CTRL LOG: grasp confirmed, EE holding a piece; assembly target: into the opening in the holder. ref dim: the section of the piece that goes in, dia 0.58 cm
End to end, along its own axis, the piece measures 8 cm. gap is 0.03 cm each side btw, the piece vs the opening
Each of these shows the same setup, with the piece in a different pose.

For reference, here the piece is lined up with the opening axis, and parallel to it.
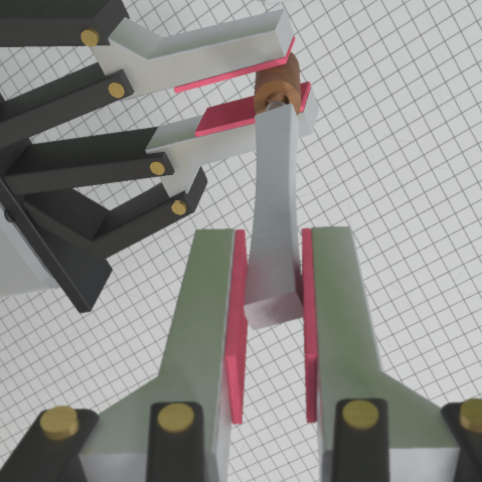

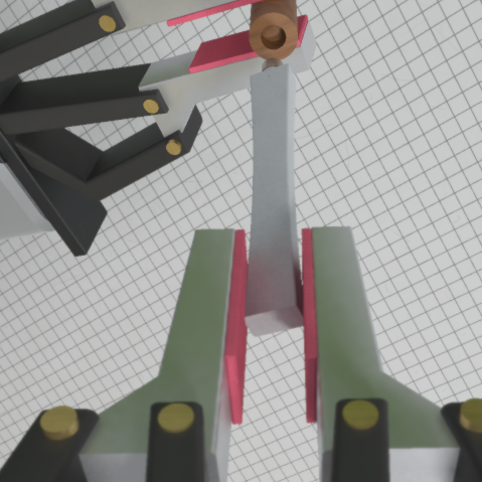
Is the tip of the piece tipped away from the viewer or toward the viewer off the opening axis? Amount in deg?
Toward, 6 deg
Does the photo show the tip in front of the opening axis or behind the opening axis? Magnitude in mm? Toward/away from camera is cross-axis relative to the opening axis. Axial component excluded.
Behind, 2.7 mm

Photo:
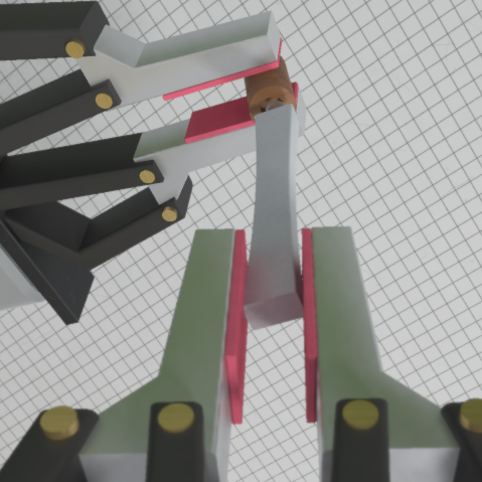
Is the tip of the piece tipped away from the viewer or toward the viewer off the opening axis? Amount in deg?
Away, 3 deg
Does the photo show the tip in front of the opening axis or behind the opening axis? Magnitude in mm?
In front, 0.7 mm
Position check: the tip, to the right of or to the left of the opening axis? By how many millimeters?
Right, 0.9 mm

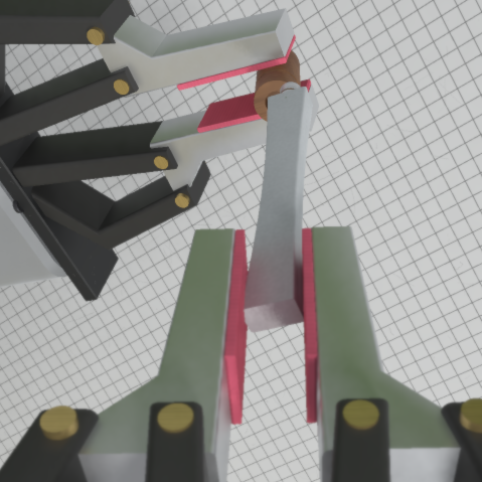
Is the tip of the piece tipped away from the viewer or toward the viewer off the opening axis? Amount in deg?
Toward, 3 deg
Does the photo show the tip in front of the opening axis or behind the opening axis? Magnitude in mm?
In front, 7.6 mm
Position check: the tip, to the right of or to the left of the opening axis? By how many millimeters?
Right, 3.6 mm

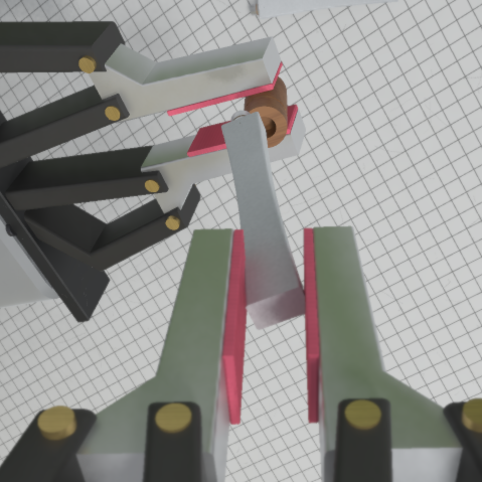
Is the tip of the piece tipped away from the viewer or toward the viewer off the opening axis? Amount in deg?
Away, 3 deg
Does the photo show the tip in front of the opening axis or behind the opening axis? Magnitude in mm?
In front, 6.6 mm
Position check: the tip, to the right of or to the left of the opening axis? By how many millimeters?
Left, 6.2 mm

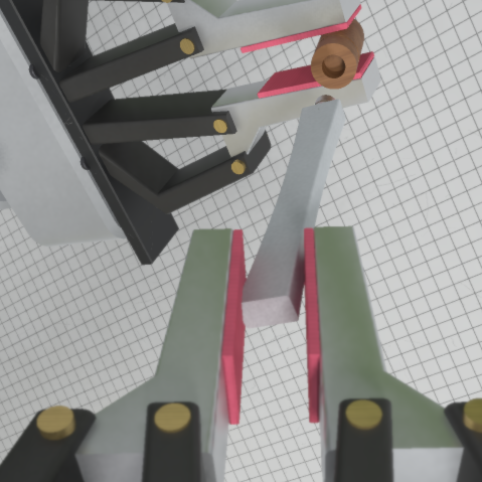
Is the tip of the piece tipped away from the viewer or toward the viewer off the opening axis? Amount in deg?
Toward, 2 deg
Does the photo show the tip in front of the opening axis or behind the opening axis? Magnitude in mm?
Behind, 3.2 mm
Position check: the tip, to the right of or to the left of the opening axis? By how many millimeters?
Right, 1.2 mm

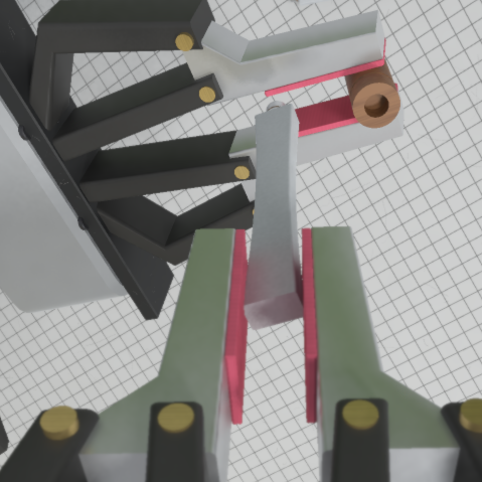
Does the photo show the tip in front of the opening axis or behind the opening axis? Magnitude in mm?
In front, 5.5 mm
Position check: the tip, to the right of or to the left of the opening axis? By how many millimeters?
Left, 25.4 mm

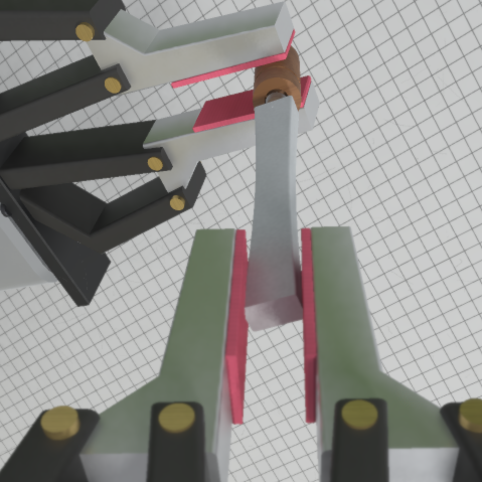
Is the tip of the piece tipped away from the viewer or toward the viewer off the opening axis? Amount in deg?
0 deg
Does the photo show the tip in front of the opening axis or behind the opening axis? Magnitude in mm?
In front, 0.2 mm
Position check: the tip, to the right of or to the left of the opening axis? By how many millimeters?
0.0 mm
